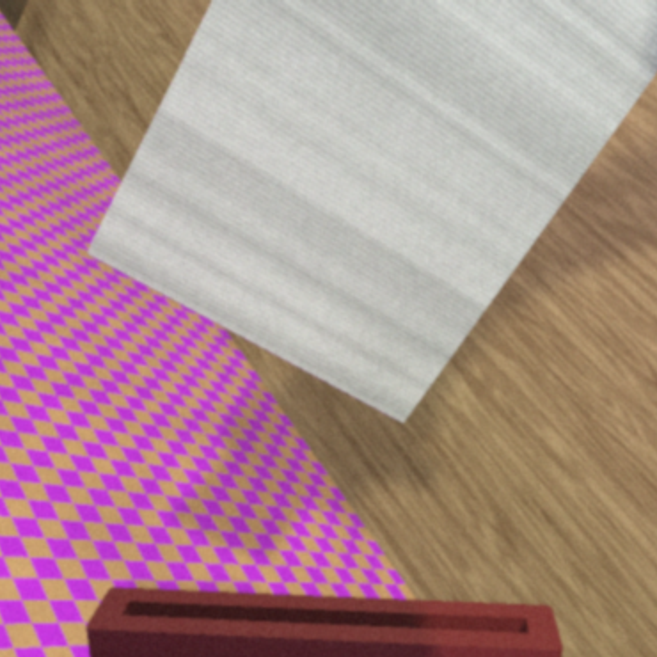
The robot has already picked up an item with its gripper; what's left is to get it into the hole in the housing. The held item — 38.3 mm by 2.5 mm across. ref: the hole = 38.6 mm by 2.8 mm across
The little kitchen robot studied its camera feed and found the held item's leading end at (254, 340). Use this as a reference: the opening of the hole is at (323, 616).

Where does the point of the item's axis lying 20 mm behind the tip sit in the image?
(356, 174)
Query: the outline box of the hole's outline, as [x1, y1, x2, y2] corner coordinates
[121, 601, 529, 633]
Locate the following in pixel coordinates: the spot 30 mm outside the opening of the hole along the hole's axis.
(323, 301)
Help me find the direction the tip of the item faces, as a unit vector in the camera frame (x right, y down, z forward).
[-0.53, 0.74, 0.42]
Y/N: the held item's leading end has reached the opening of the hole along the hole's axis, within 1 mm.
no
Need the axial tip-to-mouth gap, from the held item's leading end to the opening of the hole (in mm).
21.7
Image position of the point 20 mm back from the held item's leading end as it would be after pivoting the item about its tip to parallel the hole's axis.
(249, 139)
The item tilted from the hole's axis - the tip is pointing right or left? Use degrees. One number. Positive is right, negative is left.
-32
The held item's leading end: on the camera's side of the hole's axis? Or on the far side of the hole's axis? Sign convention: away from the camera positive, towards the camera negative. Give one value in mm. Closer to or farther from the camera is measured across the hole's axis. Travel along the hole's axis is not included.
21.5
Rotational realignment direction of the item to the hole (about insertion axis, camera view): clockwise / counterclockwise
clockwise
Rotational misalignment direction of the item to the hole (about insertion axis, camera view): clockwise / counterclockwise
counterclockwise
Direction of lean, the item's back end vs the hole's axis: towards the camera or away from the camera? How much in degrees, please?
7° towards
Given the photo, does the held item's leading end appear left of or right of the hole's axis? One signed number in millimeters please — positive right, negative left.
-6.5
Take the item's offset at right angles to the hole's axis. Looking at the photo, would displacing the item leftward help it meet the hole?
No
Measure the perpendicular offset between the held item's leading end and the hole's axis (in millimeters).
22.5
